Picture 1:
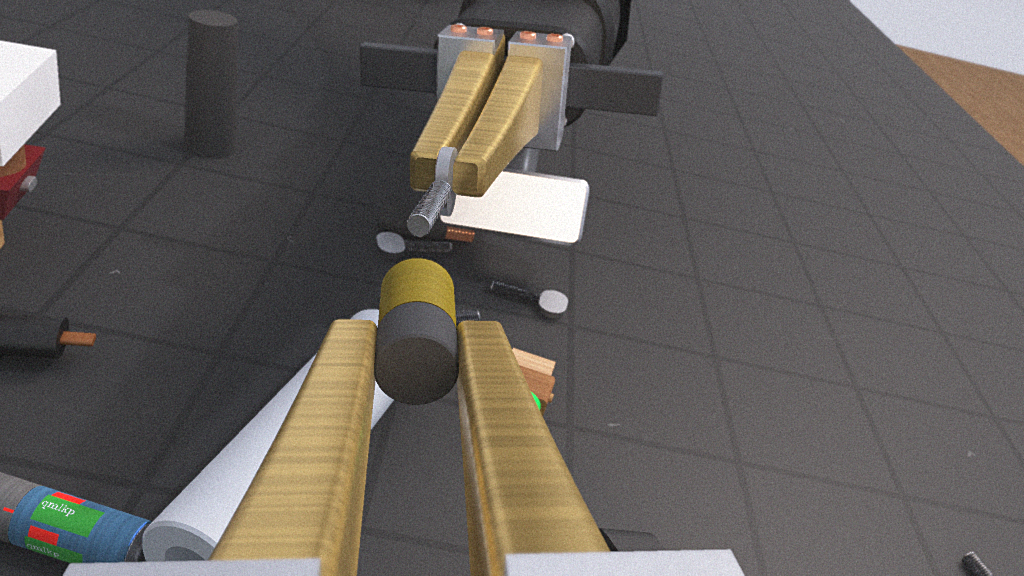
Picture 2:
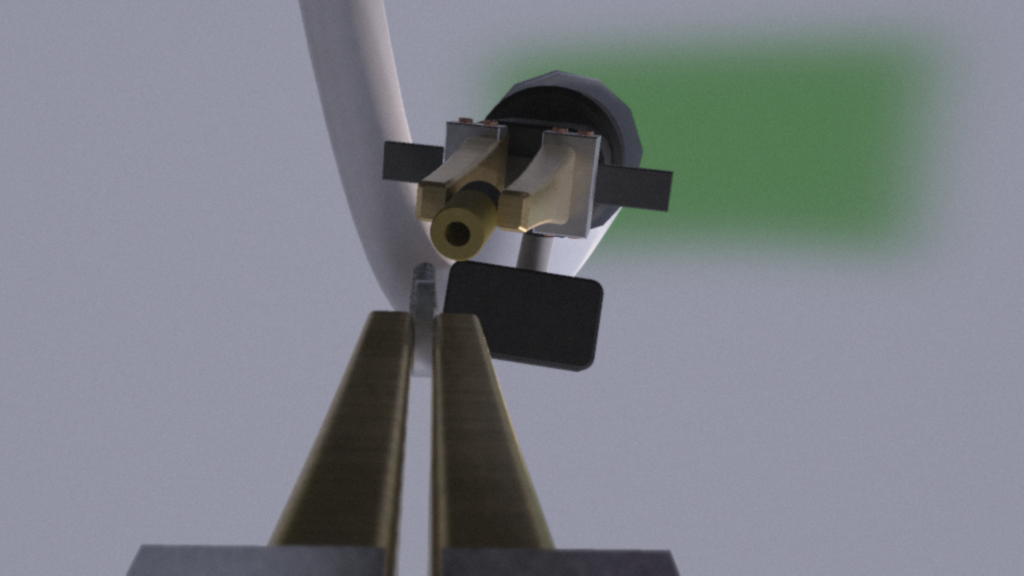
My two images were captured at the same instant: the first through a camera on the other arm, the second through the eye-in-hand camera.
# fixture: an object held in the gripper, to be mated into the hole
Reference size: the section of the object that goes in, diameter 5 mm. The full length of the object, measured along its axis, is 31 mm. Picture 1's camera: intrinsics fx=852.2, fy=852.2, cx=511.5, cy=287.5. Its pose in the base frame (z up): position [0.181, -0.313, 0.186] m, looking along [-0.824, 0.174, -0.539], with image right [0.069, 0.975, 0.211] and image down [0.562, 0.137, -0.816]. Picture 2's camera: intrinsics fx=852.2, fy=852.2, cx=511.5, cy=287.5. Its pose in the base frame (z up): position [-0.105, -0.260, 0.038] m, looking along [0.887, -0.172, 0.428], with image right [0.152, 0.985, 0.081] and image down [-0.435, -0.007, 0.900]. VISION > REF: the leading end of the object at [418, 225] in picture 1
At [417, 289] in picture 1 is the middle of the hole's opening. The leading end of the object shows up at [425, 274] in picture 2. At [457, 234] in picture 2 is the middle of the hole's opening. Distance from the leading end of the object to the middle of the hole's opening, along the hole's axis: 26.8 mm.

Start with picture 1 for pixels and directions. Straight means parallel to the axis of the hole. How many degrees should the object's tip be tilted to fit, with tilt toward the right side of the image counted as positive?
14°

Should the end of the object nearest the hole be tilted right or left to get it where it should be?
right
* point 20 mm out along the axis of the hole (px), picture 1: [418, 240]
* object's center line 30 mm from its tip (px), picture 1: [450, 174]
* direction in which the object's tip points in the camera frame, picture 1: [-0.15, 0.45, -0.88]
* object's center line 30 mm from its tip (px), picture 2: [422, 341]
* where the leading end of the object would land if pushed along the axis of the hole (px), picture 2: [457, 234]
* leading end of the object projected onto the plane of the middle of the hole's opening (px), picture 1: [417, 289]

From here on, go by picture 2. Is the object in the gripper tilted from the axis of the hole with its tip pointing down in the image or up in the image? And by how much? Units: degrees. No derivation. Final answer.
up, 1°

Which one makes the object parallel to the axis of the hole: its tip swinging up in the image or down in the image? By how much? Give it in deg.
down, 1°

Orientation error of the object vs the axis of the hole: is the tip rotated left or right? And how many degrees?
left, 14°

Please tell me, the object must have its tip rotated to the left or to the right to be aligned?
To the right.
